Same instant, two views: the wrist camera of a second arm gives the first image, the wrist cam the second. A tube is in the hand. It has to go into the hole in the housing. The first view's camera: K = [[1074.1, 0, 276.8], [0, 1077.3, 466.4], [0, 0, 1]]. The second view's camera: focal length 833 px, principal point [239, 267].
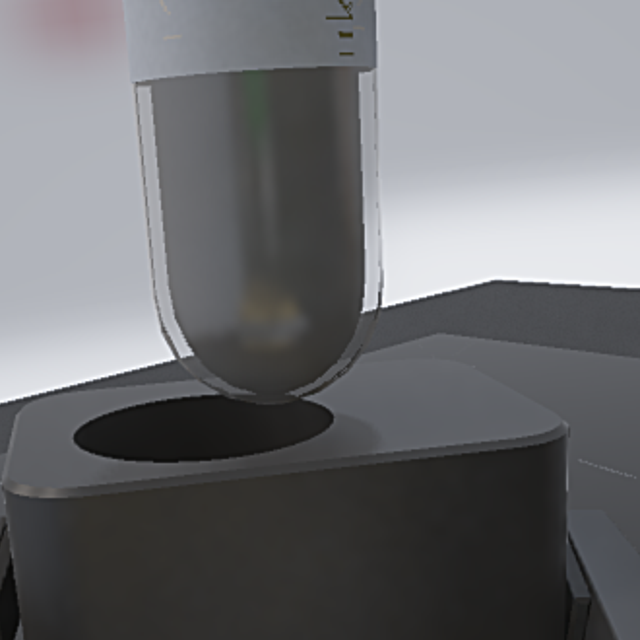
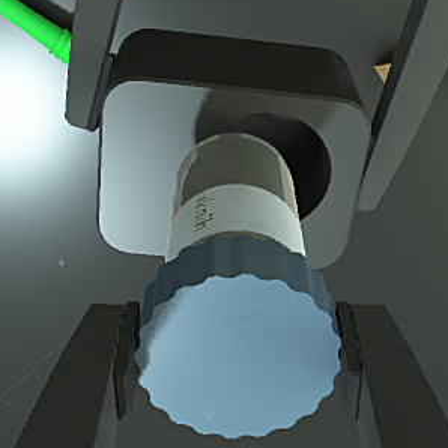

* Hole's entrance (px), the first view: [204, 424]
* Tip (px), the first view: [274, 398]
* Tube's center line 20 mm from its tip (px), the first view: [260, 180]
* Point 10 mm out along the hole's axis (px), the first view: [195, 320]
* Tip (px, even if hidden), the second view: [232, 168]
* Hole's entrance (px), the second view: [266, 173]
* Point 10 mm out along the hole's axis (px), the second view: [269, 197]
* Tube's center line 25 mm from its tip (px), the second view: [234, 233]
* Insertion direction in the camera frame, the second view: [-0.02, -0.53, 0.85]
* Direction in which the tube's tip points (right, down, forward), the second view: [-0.02, -0.53, 0.85]
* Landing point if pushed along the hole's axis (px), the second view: [232, 163]
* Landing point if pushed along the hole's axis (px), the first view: [276, 420]
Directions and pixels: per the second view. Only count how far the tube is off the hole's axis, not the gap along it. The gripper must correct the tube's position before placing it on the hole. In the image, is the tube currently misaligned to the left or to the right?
To the left
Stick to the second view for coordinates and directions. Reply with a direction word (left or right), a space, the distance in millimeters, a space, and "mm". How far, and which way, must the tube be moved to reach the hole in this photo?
right 6.3 mm
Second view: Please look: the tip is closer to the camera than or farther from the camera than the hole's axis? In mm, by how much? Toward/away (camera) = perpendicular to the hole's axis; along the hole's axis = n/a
2.7 mm closer
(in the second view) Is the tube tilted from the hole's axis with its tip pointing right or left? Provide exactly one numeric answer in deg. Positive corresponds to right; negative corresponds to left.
0
